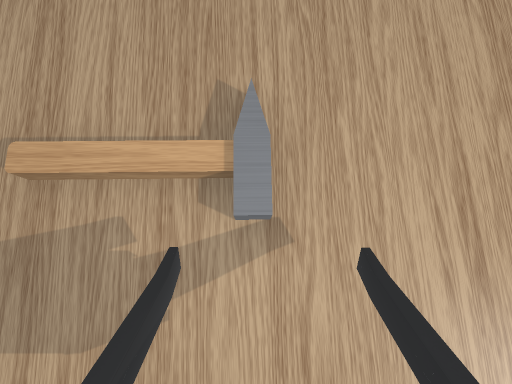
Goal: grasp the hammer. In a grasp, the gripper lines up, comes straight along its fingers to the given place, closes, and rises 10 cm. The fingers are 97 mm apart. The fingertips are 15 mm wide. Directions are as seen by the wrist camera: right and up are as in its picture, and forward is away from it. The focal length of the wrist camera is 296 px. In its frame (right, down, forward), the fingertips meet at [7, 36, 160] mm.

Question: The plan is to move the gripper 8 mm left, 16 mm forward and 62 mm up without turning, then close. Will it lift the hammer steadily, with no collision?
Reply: No.

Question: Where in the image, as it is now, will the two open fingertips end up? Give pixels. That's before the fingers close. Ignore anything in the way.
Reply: [172, 147] and [335, 149]

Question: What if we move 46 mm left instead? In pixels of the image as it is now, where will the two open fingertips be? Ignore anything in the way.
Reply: [93, 257] and [273, 258]

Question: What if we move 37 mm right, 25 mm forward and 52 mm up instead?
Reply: [249, 165] and [404, 166]

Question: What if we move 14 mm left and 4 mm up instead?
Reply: [154, 249] and [333, 250]

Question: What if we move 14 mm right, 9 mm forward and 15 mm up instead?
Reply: [208, 227] and [377, 227]

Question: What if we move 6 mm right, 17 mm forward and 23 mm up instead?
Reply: [197, 212] and [359, 213]

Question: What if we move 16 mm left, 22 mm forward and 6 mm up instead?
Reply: [163, 239] and [320, 239]

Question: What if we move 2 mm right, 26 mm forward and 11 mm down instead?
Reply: [194, 266] and [348, 267]
